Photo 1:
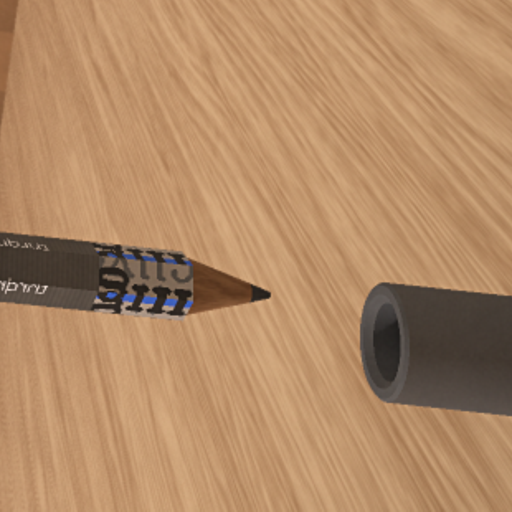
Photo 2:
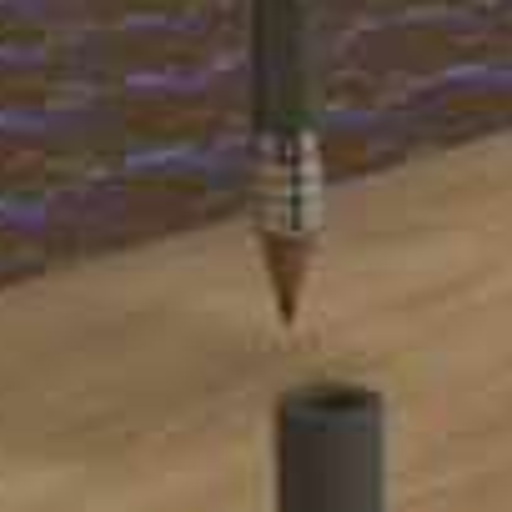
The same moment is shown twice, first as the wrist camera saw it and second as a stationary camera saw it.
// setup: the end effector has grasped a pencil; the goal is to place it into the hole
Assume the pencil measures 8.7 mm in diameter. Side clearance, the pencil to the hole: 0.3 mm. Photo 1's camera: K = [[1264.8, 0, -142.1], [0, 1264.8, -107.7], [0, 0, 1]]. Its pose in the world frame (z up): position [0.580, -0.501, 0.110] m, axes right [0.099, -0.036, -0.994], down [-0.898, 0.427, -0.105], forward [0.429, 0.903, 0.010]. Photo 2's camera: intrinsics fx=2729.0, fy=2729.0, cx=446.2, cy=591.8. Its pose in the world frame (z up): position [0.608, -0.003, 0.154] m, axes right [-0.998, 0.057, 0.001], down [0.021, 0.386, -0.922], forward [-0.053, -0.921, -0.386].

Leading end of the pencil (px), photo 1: (269, 295)
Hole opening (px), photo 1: (381, 341)
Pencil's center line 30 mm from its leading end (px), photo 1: (45, 271)
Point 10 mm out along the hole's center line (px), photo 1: (301, 332)
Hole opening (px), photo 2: (328, 398)
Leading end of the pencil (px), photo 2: (287, 322)
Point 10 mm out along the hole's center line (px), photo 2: (327, 324)
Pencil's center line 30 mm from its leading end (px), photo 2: (286, 80)
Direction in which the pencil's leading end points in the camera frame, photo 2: [-0.01, 0.95, 0.30]
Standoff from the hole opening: 12 mm
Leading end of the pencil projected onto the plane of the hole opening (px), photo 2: (289, 413)
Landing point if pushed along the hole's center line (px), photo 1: (360, 304)
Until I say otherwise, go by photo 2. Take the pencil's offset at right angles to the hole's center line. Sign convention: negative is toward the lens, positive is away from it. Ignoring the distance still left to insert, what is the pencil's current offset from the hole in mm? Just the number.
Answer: -6
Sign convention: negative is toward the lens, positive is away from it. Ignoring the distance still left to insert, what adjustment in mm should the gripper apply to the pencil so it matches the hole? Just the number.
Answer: 6
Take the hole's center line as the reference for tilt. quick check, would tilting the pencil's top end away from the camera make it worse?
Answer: yes
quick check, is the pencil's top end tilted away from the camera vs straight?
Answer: yes
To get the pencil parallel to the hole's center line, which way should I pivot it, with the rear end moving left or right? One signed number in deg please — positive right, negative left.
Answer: -1
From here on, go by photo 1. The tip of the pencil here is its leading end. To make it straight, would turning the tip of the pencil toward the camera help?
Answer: Yes
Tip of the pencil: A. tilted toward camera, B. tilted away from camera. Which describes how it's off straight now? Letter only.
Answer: B
